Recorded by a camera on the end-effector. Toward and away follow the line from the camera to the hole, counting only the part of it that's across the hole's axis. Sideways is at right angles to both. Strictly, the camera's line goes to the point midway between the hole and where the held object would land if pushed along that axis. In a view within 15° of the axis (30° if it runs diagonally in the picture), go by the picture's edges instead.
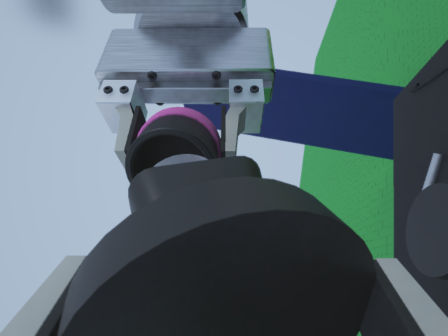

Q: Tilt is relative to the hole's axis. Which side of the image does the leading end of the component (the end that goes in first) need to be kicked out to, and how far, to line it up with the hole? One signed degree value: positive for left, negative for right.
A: -17°
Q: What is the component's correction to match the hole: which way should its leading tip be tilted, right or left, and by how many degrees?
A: Right, 17 degrees
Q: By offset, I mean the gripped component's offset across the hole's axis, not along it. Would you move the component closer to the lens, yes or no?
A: No
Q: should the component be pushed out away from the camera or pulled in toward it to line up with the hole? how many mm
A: pushed out away from the camera, 2.5 mm
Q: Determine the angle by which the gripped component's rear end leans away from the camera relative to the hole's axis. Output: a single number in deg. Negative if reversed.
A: -8
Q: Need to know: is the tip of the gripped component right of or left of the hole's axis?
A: Right
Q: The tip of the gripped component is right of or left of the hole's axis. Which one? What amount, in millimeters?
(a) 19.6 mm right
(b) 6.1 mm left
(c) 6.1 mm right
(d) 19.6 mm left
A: c
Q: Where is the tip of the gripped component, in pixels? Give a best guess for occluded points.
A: (181, 187)
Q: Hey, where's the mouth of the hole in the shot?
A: (170, 171)
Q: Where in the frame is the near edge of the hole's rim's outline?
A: (182, 138)
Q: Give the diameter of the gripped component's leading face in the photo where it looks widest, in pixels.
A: 71
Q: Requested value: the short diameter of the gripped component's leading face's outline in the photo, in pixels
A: 60
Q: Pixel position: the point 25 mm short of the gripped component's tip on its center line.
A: (196, 228)
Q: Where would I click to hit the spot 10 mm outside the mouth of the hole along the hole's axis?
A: (165, 184)
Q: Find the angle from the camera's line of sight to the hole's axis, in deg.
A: 30
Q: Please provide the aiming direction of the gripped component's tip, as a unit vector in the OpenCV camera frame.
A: [-0.30, -0.41, 0.86]
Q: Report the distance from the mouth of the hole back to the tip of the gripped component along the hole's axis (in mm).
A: 12.5
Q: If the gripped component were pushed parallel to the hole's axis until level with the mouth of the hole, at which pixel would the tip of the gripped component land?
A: (186, 172)
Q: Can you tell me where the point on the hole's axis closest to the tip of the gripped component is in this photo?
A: (163, 187)
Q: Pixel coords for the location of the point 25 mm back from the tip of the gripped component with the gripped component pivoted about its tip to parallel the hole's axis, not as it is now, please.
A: (167, 232)
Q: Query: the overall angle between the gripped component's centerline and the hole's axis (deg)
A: 18
